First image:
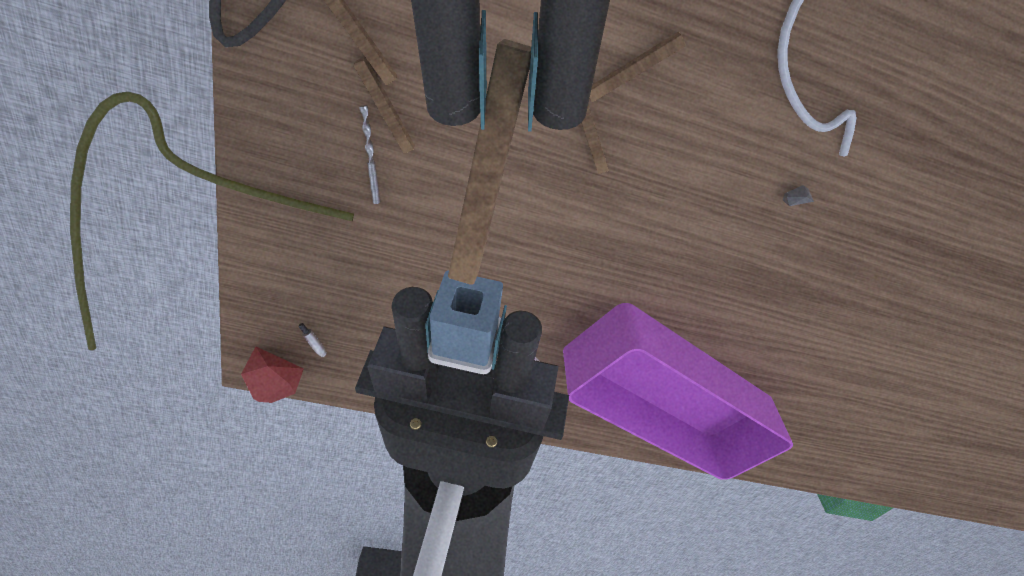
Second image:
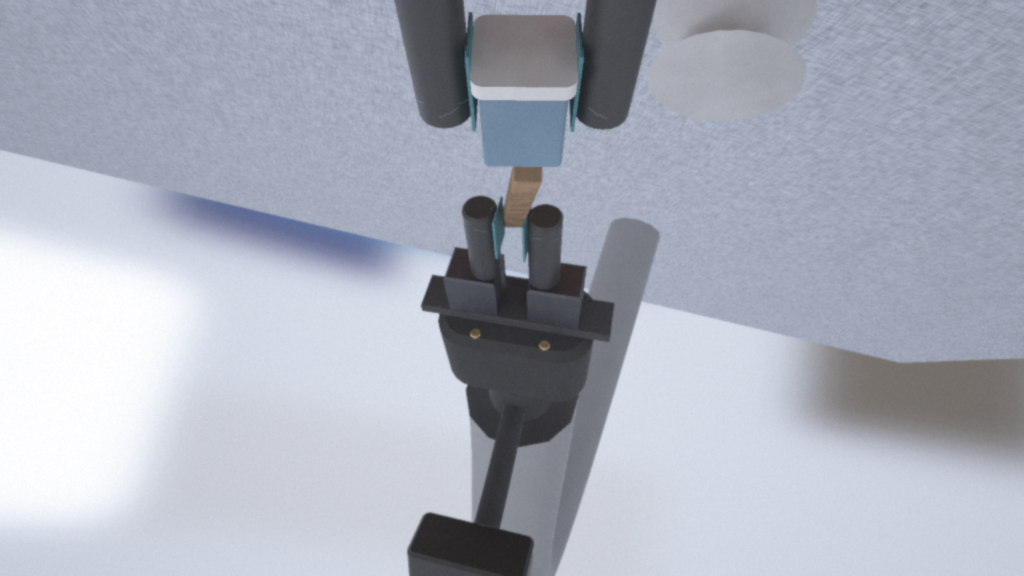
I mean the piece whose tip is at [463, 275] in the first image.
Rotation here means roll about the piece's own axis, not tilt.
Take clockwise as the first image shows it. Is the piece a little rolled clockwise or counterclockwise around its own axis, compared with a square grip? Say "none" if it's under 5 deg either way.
clockwise
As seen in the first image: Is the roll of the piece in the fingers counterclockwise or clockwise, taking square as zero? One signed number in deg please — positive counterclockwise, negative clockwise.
-9
